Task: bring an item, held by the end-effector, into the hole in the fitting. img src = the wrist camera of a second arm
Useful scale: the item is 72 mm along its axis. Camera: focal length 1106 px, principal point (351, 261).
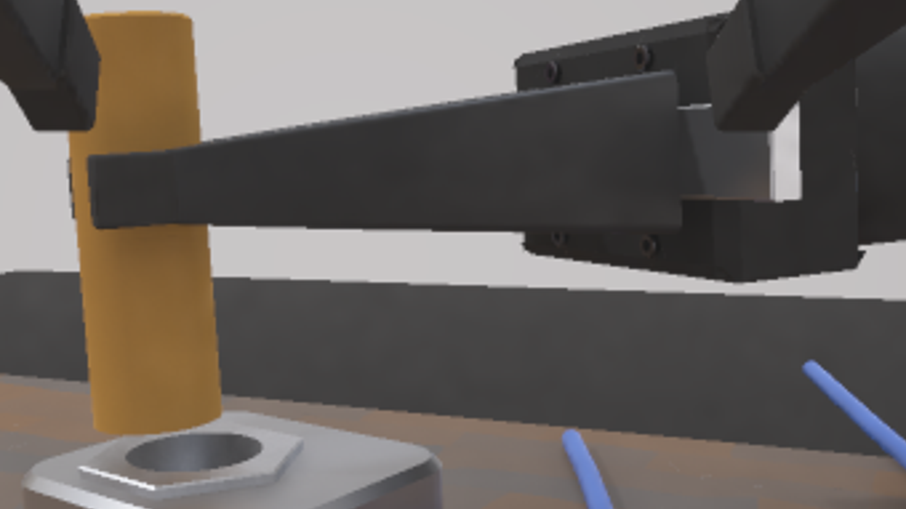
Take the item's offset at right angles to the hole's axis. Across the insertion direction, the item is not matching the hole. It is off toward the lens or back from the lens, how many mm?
Back from the lens, 8.4 mm.
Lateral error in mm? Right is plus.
-6.1 mm
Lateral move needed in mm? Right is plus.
6.1 mm
